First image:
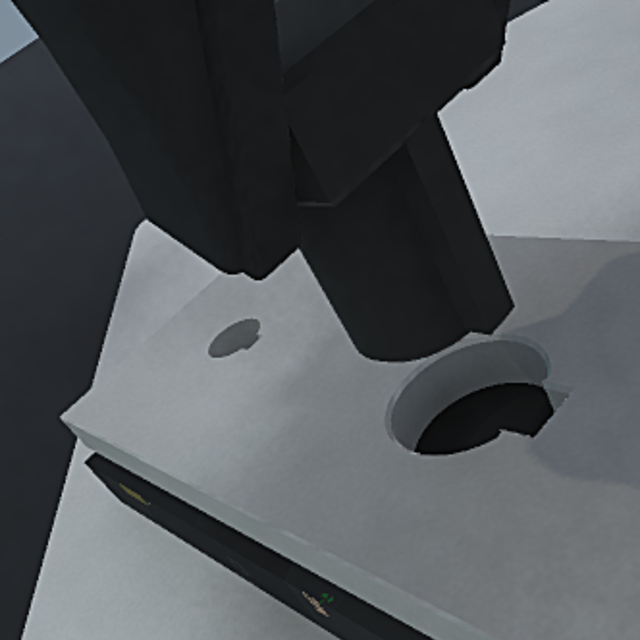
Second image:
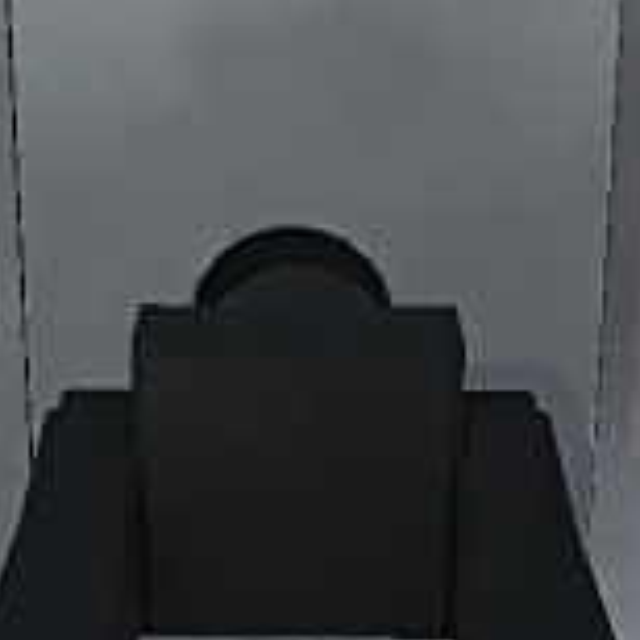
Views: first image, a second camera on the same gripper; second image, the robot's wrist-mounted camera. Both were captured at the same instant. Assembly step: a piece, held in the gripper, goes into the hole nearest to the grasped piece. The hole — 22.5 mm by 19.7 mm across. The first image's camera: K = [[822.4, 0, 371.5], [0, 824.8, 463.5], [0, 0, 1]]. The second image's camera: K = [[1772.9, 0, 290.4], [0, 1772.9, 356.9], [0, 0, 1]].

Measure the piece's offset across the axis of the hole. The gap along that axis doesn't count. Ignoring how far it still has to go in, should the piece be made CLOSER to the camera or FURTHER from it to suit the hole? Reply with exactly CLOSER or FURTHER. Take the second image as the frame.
FURTHER
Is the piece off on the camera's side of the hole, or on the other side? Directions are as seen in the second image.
the camera's side
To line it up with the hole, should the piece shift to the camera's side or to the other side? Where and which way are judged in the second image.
the other side
